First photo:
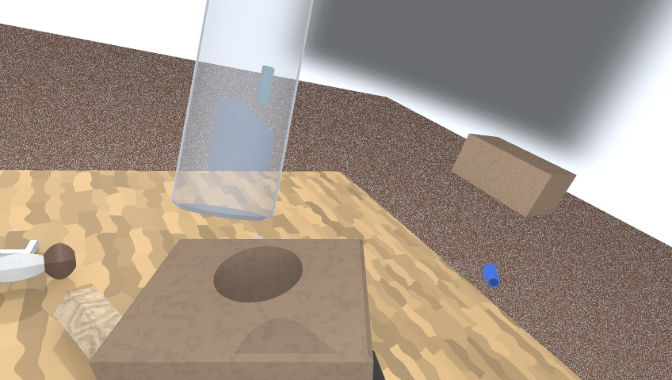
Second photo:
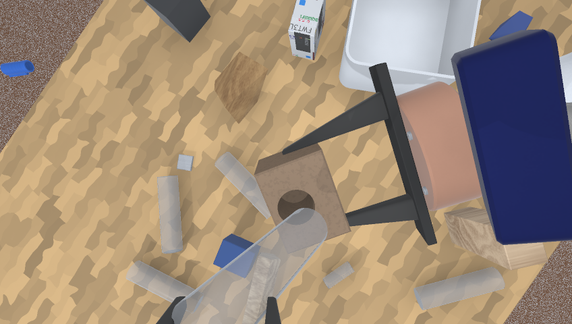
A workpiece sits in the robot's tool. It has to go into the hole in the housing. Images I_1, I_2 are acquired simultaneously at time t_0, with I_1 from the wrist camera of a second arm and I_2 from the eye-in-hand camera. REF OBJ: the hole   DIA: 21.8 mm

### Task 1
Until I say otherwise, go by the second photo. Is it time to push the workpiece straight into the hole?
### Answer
No. Tilt the workpiece's back end 27 degrees to the right and 6 degrees away from the viewer, pivoting on its tip. Move the workpiece 5 mm to the left and 4 mm toward the viewer. Then guide it straight in.
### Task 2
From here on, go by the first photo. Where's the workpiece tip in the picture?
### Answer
(223, 211)
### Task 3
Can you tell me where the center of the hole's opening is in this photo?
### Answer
(259, 271)
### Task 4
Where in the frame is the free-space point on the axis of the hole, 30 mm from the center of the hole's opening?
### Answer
(244, 158)
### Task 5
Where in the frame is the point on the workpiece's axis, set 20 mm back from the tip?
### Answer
(240, 120)
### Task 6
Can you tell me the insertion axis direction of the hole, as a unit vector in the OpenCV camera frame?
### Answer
[0.00, 0.90, 0.44]
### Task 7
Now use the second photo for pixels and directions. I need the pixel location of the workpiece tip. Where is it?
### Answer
(308, 226)
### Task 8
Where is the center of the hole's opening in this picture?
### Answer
(296, 207)
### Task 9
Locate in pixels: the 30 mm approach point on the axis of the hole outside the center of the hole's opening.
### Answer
(299, 230)
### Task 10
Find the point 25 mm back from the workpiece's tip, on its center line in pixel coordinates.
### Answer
(287, 247)
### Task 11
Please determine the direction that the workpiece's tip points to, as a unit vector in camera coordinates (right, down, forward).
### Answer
[0.43, -0.19, 0.88]
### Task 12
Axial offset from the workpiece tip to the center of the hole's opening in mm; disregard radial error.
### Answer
19 mm
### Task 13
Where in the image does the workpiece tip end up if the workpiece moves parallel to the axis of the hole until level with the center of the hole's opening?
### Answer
(305, 212)
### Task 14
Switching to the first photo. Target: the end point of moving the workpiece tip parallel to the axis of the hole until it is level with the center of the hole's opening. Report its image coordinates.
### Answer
(236, 282)
